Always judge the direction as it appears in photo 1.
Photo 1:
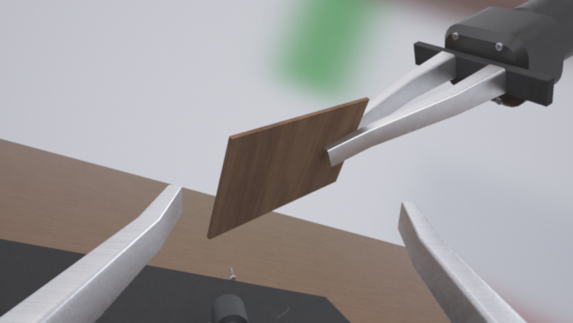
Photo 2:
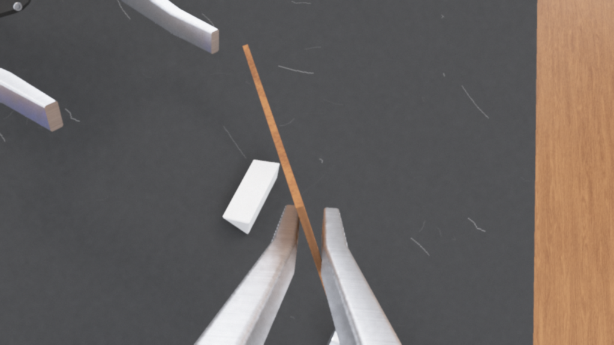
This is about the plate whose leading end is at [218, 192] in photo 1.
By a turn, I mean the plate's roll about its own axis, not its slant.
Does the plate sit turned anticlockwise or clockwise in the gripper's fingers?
Clockwise
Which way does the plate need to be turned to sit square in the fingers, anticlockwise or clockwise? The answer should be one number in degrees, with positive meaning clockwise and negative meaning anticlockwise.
-16
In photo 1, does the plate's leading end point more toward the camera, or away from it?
Toward
